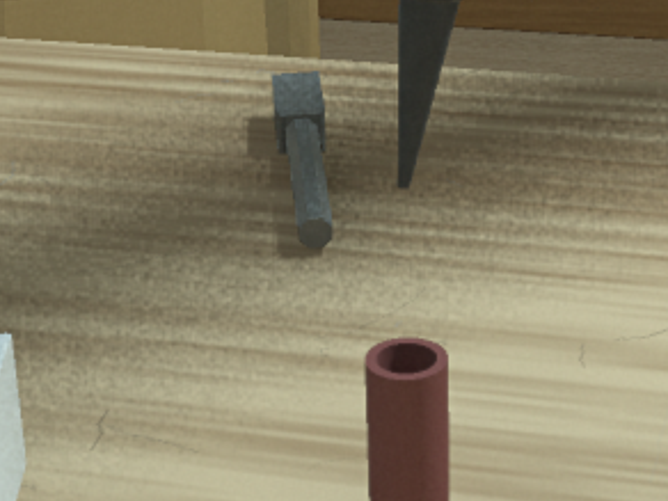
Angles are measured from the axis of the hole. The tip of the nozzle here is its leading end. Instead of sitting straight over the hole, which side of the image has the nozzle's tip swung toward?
Left
